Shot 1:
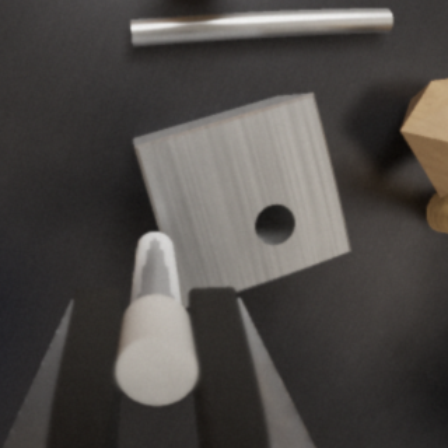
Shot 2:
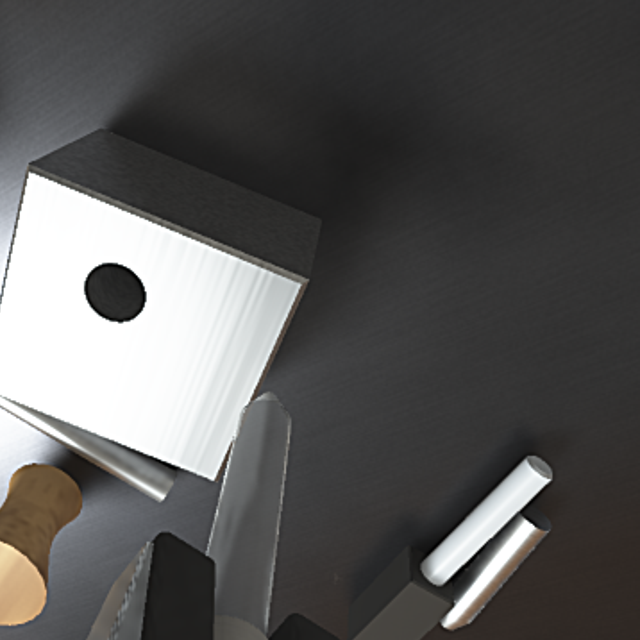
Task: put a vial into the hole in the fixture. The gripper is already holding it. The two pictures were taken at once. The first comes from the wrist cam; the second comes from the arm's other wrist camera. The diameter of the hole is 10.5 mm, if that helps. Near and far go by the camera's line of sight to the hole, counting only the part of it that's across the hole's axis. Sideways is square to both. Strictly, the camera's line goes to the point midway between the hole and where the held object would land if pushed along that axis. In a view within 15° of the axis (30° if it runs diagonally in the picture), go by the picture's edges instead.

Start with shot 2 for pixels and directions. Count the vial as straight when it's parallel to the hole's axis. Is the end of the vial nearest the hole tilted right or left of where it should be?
left
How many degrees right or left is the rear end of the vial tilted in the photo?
2° right.
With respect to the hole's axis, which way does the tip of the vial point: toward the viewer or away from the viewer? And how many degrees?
0°
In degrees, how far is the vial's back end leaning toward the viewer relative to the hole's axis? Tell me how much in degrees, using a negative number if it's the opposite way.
0
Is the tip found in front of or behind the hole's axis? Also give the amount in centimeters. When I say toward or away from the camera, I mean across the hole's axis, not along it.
Behind, 0.29 cm
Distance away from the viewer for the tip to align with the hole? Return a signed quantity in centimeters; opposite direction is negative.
-0.29
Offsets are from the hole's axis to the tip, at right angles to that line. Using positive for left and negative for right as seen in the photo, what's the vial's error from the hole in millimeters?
-29.7 mm
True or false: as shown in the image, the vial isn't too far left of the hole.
True
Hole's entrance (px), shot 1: x=275, y=224
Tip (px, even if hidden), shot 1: x=155, y=241
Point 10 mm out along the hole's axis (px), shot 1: x=287, y=234
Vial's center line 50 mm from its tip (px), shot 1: x=156, y=329
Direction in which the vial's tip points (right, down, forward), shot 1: [-0.03, -0.03, 1.00]
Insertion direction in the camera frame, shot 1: [-0.07, -0.03, 1.00]
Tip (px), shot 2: x=269, y=397
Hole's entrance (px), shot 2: x=114, y=293
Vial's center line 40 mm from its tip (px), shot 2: x=235, y=585
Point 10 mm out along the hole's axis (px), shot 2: x=93, y=318
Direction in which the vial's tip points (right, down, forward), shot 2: [0.12, -0.47, 0.87]
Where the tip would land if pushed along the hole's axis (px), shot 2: x=271, y=390
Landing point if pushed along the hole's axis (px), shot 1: x=154, y=239
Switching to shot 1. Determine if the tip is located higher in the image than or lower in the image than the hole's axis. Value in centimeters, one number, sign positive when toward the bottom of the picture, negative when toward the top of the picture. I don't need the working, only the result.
0.27
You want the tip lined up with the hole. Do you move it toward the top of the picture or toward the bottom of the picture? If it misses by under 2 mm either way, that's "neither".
Up
